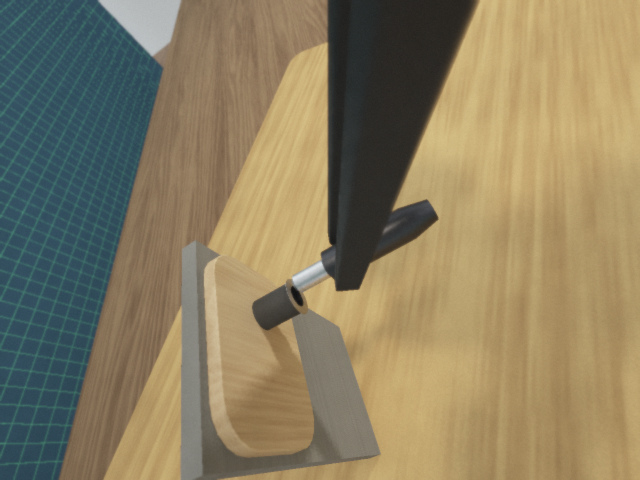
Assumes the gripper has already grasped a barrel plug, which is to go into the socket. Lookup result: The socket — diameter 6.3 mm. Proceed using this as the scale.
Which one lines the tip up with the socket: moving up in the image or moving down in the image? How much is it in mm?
Down, 2.9 mm
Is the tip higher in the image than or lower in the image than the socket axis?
Higher
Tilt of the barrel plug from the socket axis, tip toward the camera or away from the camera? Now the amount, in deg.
0.0 deg
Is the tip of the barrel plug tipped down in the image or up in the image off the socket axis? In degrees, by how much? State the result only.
0.0 deg
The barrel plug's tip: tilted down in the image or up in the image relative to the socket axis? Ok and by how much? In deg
0.0 deg
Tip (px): x=295, y=284
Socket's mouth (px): x=297, y=296
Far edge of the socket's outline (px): x=300, y=294
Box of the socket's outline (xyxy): [290, 286, 303, 306]
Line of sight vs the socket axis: 68.4 deg
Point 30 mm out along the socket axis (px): x=393, y=243
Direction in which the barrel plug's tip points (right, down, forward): [-0.84, 0.49, 0.23]
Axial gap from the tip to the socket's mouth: 1.4 mm
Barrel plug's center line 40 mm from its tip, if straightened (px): x=428, y=211
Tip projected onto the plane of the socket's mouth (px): x=291, y=287
